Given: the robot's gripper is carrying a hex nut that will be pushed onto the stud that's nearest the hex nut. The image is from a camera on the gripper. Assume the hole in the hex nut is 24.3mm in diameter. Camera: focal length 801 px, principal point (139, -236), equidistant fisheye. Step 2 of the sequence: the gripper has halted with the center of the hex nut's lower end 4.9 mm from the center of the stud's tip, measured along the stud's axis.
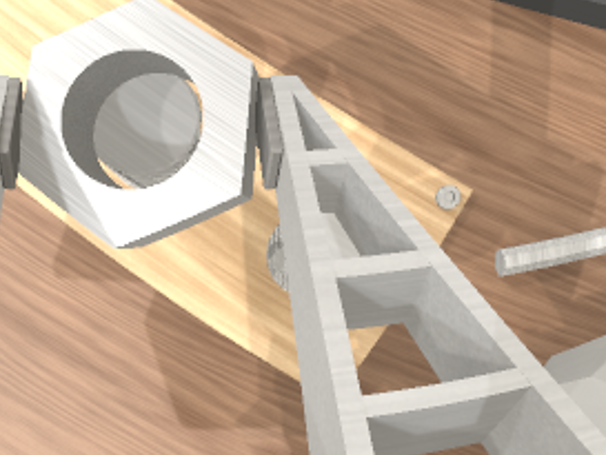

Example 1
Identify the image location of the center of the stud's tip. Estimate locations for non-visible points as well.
(141, 117)
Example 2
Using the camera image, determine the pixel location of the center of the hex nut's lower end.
(155, 134)
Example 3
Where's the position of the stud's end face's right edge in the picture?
(197, 116)
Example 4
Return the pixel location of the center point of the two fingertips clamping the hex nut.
(139, 99)
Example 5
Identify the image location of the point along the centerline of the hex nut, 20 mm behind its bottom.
(131, 119)
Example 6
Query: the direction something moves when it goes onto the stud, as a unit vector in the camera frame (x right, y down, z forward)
[0.07, 0.56, 0.82]
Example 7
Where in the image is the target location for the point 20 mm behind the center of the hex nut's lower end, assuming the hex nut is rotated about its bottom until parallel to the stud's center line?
(149, 118)
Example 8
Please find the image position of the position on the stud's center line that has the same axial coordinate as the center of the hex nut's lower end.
(139, 113)
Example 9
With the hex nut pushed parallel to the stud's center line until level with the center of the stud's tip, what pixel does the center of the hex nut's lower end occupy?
(156, 137)
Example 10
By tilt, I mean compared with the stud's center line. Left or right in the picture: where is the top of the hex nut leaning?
Left
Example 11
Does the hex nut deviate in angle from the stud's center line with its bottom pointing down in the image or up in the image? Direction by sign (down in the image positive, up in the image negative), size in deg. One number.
0
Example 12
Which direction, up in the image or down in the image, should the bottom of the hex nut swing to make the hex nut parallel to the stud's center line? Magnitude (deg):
0 degrees
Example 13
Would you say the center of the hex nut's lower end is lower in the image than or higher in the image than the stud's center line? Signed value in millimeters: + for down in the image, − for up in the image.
+4.1
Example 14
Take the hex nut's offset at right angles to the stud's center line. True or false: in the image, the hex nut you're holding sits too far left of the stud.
False
